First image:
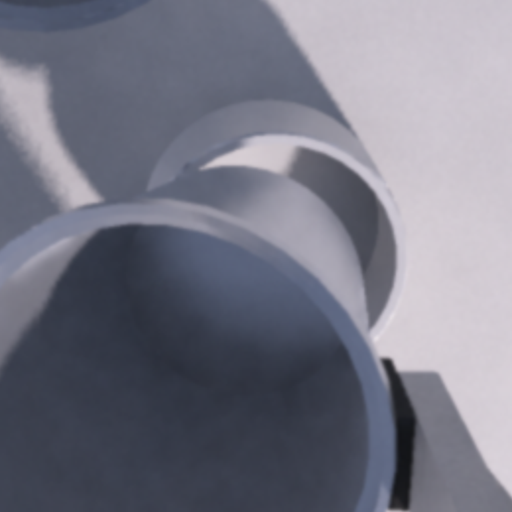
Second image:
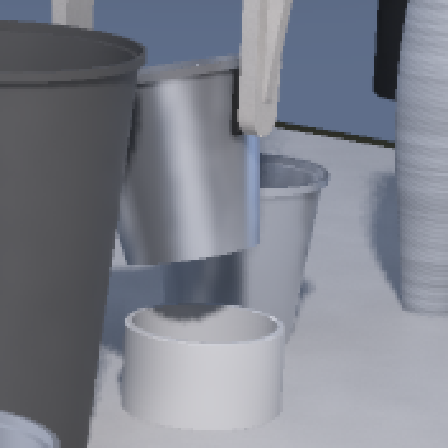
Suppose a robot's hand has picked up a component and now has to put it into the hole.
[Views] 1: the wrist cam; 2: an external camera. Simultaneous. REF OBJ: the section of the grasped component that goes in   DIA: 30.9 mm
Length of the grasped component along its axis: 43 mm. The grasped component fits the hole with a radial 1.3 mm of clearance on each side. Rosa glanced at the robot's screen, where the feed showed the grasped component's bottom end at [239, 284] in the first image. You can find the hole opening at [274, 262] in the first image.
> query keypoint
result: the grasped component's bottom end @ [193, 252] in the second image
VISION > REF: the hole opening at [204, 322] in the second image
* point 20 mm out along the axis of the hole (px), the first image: [286, 316]
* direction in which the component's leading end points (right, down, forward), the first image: [0.23, -0.23, 0.94]
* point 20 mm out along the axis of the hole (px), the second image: [209, 237]
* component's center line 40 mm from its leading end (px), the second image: [166, 79]
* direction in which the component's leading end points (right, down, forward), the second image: [0.15, 0.98, 0.10]
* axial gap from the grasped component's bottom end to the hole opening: 15.1 mm
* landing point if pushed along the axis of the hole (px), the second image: [190, 316]
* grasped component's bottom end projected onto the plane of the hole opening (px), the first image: [234, 246]

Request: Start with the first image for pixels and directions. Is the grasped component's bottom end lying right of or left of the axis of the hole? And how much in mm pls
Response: left, 5.0 mm

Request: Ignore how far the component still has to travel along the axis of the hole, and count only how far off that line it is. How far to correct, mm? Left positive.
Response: -5.0 mm

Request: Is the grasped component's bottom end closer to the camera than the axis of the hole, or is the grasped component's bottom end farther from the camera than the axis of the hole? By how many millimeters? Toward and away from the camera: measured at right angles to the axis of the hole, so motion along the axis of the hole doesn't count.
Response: closer, 3.3 mm

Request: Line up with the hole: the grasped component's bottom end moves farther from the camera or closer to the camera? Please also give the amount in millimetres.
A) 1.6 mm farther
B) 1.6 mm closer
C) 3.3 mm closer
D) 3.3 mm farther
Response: D

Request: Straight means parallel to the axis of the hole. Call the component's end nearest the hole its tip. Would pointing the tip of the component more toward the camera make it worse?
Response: No

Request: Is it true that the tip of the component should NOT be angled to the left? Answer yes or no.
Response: no

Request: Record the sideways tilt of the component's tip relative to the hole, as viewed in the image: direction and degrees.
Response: Right, 13°
